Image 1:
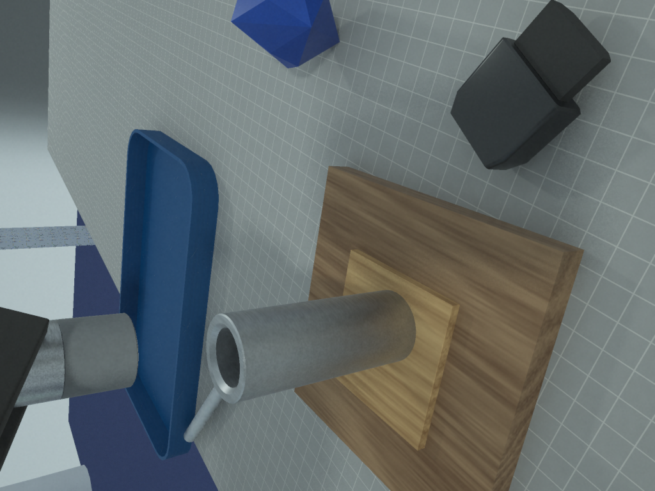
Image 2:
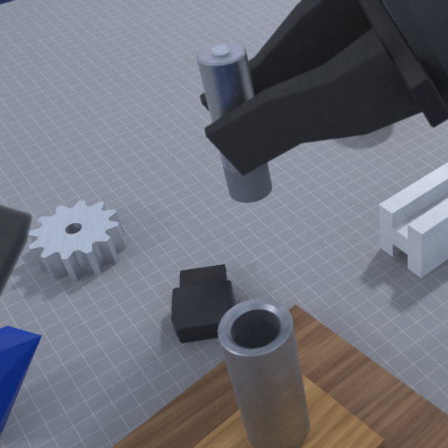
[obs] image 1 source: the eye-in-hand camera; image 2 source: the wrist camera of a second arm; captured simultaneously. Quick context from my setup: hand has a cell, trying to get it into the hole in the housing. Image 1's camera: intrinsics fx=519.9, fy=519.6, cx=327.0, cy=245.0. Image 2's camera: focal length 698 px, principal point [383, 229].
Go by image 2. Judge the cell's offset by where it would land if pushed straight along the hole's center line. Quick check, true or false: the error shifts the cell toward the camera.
False
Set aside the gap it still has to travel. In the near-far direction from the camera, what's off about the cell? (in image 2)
It's too far from the camera.
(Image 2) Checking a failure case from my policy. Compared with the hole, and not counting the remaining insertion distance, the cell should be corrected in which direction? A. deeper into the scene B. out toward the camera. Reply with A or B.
B
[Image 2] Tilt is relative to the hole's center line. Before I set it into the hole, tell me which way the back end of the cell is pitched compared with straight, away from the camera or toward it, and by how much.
Away from the camera by 2°
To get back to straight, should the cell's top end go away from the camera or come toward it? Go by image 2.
Toward
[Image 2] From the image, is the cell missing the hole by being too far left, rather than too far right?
No
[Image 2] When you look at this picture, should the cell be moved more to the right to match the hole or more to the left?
left
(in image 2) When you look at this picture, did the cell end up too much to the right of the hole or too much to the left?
right
